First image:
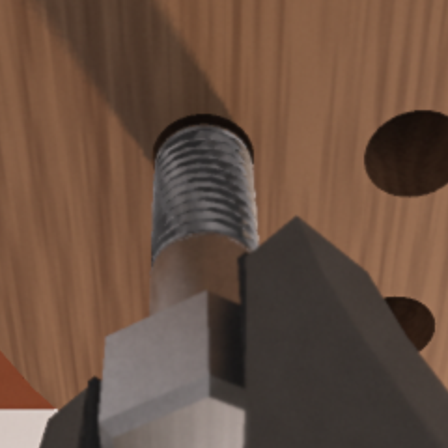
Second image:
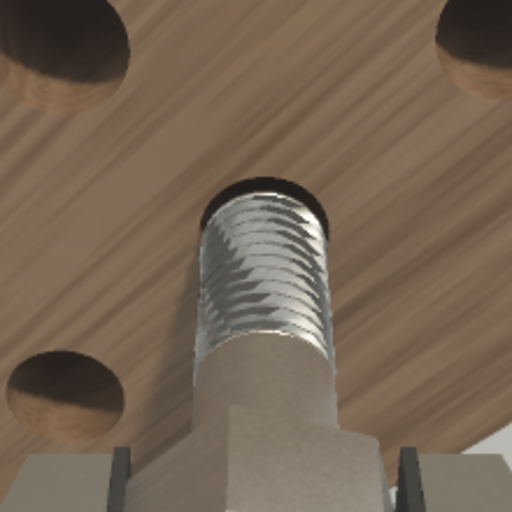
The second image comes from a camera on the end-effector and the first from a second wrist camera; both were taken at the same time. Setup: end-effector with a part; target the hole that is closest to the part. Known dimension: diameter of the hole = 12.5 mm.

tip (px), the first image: (203, 164)
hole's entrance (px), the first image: (202, 158)
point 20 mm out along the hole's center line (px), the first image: (205, 261)
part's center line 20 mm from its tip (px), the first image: (205, 268)
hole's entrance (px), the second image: (264, 234)
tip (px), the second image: (263, 243)
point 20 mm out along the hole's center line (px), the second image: (266, 363)
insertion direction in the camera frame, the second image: [0.00, -0.67, 0.74]
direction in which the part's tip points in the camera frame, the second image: [0.00, -0.68, 0.74]
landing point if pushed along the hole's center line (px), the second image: (263, 235)
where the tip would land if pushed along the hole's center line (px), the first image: (203, 157)
